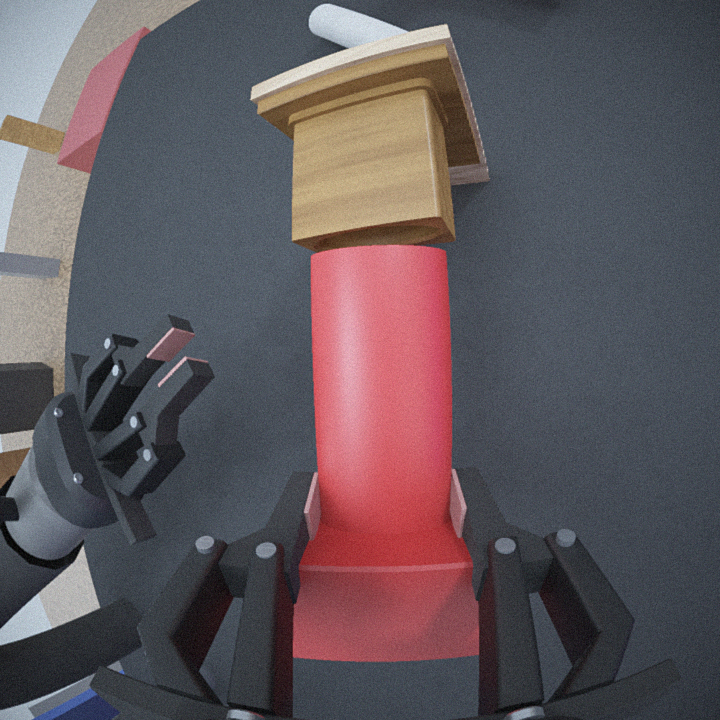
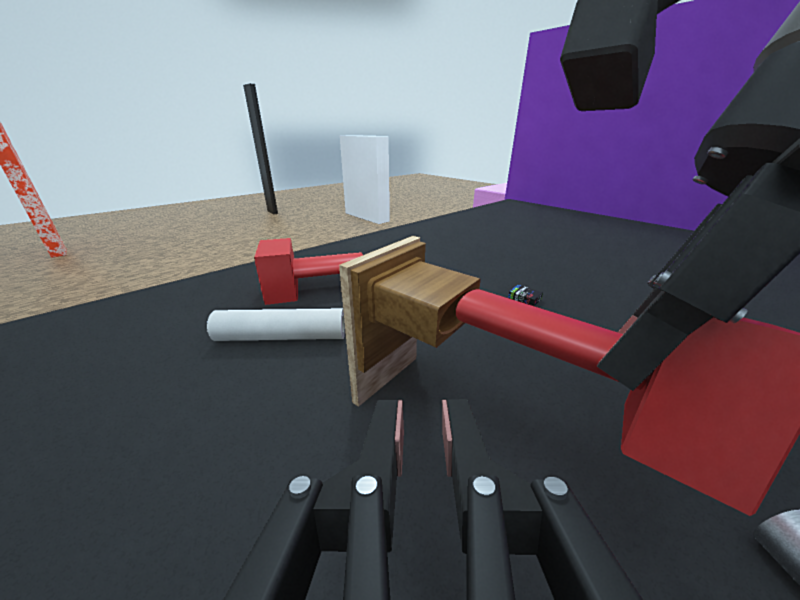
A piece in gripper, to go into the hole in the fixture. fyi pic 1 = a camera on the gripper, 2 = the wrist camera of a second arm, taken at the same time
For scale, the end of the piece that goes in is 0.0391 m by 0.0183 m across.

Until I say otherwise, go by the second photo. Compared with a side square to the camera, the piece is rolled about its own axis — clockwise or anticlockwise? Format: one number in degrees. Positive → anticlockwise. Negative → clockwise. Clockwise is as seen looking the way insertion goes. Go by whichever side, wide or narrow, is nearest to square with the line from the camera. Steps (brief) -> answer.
Across its tip, its midline runs from (468, 321) to (477, 289)
Square to the camera, that would run from (466, 321) to (478, 289)
So it's rolled about 11° anticlockwise
=> 11

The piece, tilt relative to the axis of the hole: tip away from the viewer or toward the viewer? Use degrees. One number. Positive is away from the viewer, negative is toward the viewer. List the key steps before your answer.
If it were straight, the piece would be seen about 69° from end-on
It's seen about 69° from end-on
Its rear end leans 69 - 69 = 0°
=> 0

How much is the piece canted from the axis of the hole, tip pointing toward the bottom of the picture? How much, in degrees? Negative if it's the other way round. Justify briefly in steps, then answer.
Tip at (472, 305)
50 mm back along its center line: (571, 340)
If it were straight, that would be at (571, 340)
The difference has a component of 0.0 px toward the bottom of the picture
At about 2.21 px/mm, that's 0.0 / 2.21 = 0.0 mm
Its rear end leans asin(0.0 / 50) = 0° that way
=> 0

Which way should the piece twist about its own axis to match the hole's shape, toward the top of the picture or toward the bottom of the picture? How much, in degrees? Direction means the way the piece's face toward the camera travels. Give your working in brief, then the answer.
Across its tip, its midline runs from (468, 321) to (477, 289)
Matched to the hole, that would run from (470, 320) to (474, 290)
So it's rolled about 20° toward the top of the picture
=> down, 20°

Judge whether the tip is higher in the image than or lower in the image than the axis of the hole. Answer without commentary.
higher

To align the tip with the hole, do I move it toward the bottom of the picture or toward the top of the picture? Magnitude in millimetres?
down, 5.4 mm

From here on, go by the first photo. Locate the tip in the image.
(378, 254)

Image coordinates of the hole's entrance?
(375, 239)

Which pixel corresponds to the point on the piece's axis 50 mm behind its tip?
(383, 429)

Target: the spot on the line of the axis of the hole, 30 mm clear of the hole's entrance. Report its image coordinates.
(378, 337)

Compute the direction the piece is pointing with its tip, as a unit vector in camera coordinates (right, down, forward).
[-0.03, -1.00, -0.02]

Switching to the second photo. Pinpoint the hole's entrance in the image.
(459, 311)

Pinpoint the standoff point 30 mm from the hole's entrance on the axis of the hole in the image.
(512, 330)

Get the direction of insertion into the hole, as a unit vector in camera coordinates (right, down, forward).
[-0.78, -0.30, 0.55]

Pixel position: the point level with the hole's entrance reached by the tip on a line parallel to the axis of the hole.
(462, 302)

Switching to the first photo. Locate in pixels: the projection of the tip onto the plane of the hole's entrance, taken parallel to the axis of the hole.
(377, 233)
